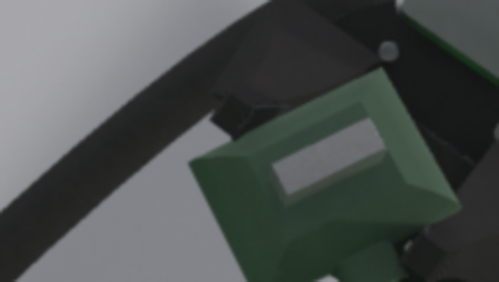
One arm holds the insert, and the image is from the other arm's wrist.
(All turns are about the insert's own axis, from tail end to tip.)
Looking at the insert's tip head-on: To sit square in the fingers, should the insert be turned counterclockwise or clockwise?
counterclockwise

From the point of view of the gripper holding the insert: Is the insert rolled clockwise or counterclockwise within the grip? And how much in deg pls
counterclockwise, 25 deg

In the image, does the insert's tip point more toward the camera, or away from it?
toward

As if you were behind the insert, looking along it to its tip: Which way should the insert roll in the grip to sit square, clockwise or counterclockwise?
clockwise
